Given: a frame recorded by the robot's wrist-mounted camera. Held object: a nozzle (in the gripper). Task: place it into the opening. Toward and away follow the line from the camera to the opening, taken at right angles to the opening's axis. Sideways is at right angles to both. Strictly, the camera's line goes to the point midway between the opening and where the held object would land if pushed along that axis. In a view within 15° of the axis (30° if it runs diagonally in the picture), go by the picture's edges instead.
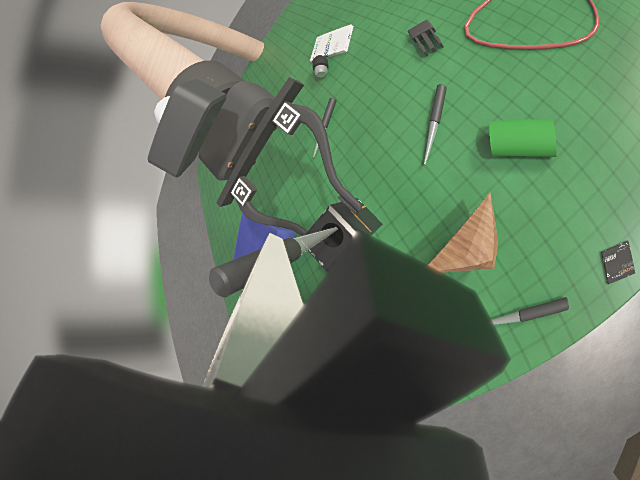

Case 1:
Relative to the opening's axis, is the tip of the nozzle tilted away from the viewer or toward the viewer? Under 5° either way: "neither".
neither
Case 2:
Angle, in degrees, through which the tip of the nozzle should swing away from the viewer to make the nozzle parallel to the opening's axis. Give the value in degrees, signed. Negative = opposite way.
0
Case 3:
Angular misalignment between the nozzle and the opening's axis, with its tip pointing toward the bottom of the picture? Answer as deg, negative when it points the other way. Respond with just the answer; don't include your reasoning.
0
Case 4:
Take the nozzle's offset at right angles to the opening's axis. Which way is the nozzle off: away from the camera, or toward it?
toward
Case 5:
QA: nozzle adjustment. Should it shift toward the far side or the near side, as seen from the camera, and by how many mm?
Far side, 5.3 mm
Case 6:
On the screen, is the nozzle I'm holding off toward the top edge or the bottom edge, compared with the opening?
top
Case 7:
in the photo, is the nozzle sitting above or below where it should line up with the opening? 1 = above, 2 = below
1
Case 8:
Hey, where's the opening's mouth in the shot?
(331,235)
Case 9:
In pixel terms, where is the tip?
(336,228)
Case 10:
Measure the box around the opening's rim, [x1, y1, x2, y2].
[320, 222, 343, 247]
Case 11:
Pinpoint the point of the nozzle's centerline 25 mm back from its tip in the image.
(313,239)
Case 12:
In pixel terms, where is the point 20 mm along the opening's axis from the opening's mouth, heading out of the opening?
(314,243)
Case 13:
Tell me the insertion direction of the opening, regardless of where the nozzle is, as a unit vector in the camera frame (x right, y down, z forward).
[0.48, -0.23, 0.84]
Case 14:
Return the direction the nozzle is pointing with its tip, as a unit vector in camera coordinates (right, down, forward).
[0.48, -0.23, 0.84]
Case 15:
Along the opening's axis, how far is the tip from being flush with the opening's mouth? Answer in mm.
1.8 mm
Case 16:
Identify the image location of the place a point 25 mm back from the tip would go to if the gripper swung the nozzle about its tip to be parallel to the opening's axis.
(313,239)
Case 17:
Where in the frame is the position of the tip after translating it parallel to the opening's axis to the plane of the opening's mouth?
(337,228)
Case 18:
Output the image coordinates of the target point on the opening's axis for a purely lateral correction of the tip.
(330,235)
